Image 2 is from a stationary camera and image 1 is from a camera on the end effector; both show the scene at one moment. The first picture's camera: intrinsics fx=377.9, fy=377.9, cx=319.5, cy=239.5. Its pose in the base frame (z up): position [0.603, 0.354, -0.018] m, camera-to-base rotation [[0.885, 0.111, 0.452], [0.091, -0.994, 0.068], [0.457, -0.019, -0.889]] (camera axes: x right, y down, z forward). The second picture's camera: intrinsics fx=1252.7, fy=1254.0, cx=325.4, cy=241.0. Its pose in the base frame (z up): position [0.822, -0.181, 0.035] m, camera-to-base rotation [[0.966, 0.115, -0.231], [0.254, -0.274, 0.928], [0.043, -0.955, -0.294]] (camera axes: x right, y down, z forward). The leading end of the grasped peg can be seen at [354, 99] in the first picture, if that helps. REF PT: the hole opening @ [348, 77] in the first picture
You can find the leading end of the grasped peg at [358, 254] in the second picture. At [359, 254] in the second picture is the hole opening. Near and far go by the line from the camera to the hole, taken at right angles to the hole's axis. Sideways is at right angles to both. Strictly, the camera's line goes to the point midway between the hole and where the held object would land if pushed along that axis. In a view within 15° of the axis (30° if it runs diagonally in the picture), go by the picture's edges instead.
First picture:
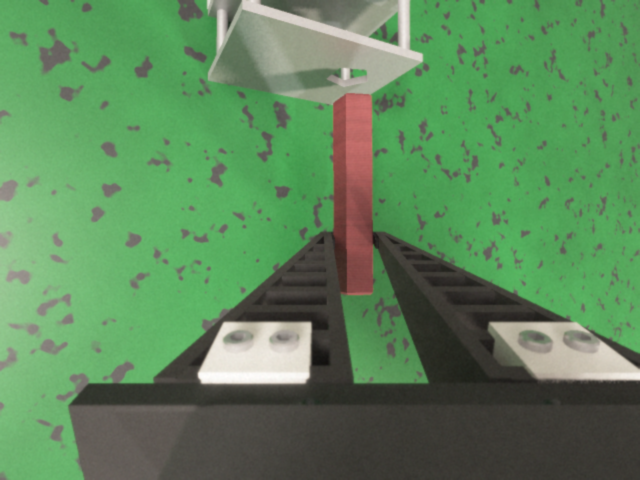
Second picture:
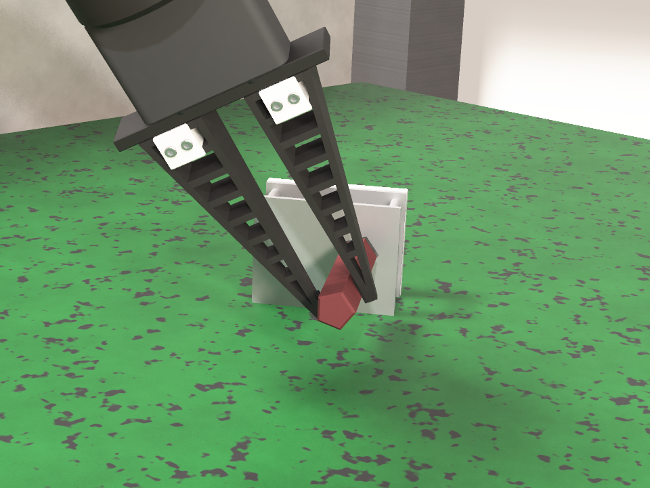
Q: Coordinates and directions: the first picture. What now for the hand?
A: Shift the grasped peg 2.5 mm to the left and 2.6 mm away from the viewer. Then guide it straight in.
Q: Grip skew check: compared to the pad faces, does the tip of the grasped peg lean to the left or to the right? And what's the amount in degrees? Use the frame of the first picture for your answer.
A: 0°
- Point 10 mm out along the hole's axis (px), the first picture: [348, 98]
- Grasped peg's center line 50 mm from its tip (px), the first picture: [354, 208]
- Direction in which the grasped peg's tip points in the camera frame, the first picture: [0.00, -1.00, 0.02]
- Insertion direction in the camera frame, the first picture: [0.00, -1.00, 0.02]
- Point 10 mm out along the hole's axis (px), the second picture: [357, 259]
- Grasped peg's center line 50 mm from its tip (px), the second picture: [345, 284]
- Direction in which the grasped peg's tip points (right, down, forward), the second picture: [0.15, -0.28, 0.95]
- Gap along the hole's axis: 11.5 mm
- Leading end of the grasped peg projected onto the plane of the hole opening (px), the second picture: [361, 247]
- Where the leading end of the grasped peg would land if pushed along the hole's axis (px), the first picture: [354, 74]
